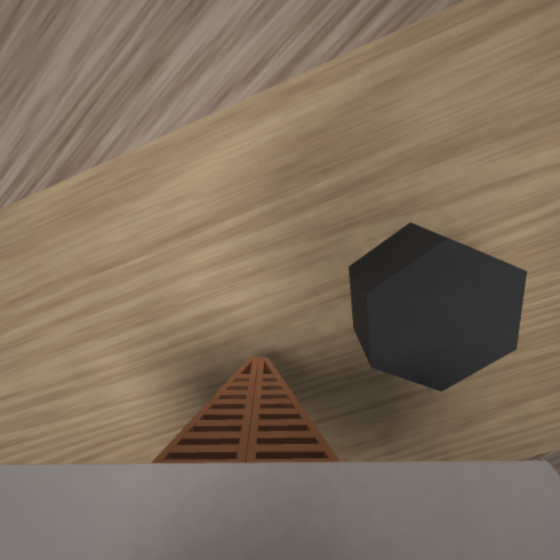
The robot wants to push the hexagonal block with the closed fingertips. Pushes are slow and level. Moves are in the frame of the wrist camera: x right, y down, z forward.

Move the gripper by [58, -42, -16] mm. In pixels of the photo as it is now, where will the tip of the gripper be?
[410, 268]

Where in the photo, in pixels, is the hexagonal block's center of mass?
[425, 304]

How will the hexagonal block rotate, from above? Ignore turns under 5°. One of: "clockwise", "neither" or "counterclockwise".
clockwise

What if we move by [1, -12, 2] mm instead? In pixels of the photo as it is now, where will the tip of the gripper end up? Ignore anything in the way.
[261, 340]
